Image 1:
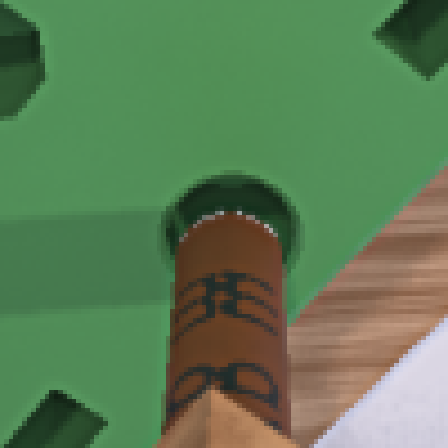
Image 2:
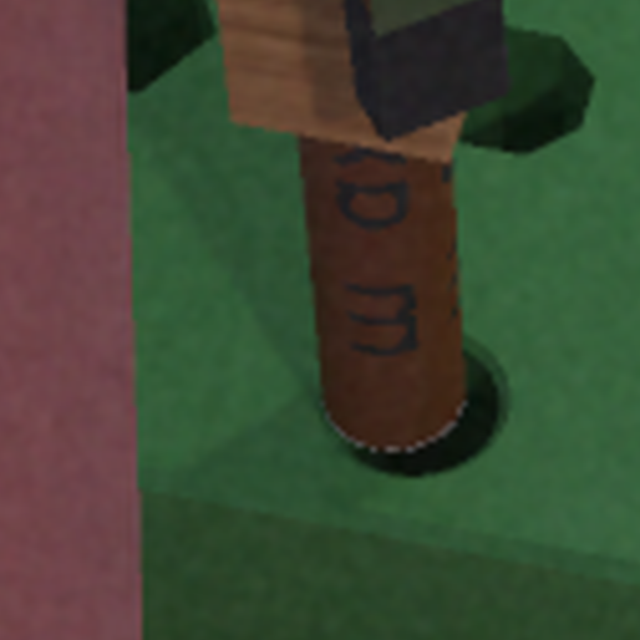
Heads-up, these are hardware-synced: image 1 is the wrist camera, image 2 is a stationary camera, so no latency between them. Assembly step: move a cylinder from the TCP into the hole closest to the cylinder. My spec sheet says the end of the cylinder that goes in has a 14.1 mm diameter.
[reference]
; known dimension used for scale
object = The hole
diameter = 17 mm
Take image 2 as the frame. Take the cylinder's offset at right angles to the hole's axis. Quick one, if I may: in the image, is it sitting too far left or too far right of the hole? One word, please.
left
